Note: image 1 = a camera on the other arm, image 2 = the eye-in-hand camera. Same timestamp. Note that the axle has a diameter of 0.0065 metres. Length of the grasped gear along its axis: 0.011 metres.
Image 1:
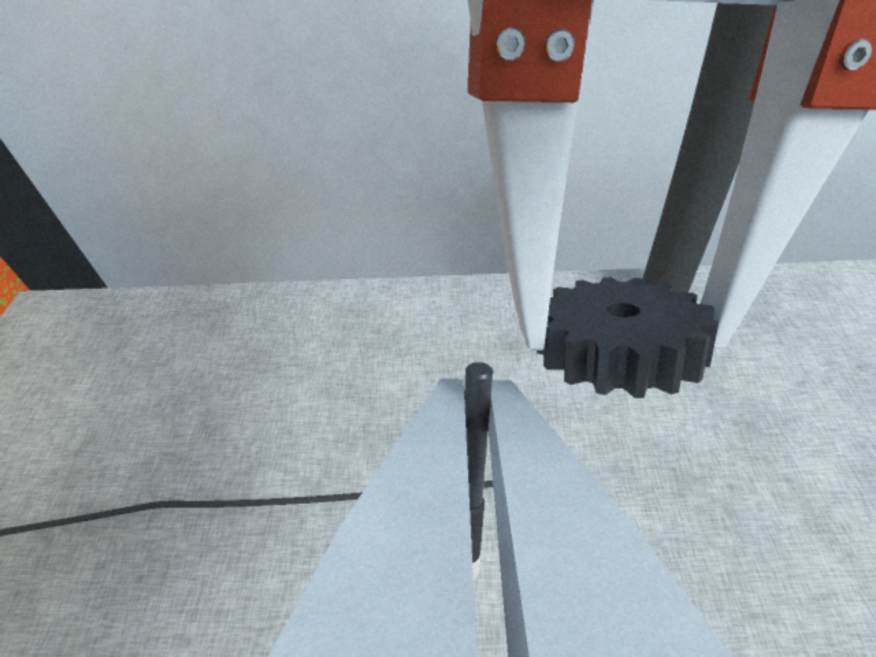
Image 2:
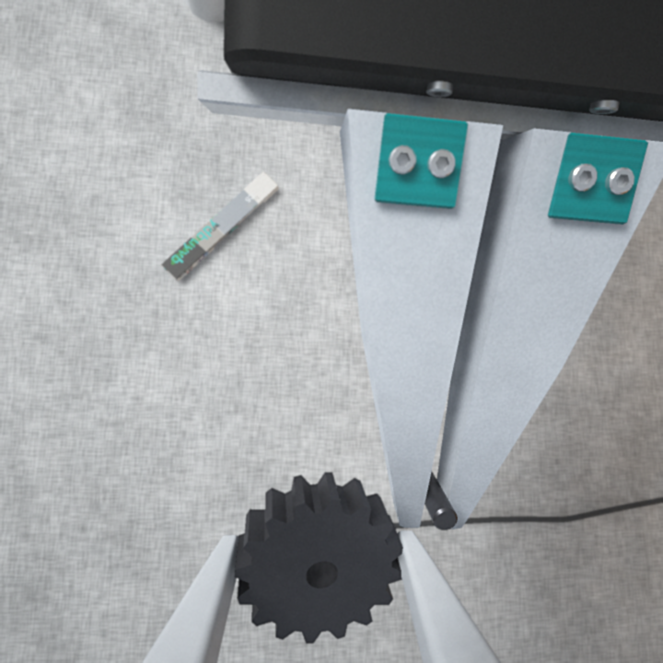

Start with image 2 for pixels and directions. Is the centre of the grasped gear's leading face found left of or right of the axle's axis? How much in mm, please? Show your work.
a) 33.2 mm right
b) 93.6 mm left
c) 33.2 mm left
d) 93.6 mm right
Leading end at [316, 540], axle at [446, 520]
Gap along the axis ≈ 2.6 mm
Pushed straight on, it lands at [316, 533]
Its miss has a component of 128.3 px left
Scale that way ≈ 3.87 px/mm
Offset = 128.3 / 3.87 = 33.2 mm
Answer: c

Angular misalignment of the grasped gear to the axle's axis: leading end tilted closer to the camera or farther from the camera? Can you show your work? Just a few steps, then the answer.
Leading end at [316, 540]
10 mm back along its center line: [321, 572]
If it were straight, that would be at [317, 570]
The difference has a component of 3.5 px farther from the camera
At about 3.89 px/mm, that's 3.5 / 3.89 = 0.9 mm
Its tail end leans asin(0.9 / 10) = 5° that way, so its leading end points closer to the camera
Answer: closer

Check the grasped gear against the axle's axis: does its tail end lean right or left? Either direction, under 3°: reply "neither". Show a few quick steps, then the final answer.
Leading end at [316, 540]
10 mm back along its center line: [321, 572]
If it were straight, that would be at [317, 570]
The difference has a component of 3.1 px right
At about 4.4 px/mm, that's 3.1 / 4.4 = 0.7 mm
Its tail end leans asin(0.7 / 10) = 4° that way, so its leading end points left
Answer: right

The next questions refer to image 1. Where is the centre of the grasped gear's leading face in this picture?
[619, 349]

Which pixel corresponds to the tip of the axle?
[479, 368]

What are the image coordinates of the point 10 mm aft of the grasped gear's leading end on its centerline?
[622, 312]

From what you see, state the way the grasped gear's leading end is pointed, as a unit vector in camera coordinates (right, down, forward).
[0.08, 0.88, 0.47]

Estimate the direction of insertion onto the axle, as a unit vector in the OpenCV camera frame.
[-0.01, 0.85, 0.53]

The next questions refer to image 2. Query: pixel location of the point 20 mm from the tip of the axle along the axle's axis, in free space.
[476, 580]

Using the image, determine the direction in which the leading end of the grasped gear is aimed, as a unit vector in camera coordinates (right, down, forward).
[-0.14, -0.24, 0.96]

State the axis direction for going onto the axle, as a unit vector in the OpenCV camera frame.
[-0.05, -0.17, 0.98]

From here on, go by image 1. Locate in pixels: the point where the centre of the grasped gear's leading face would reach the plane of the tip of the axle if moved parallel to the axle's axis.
[617, 358]
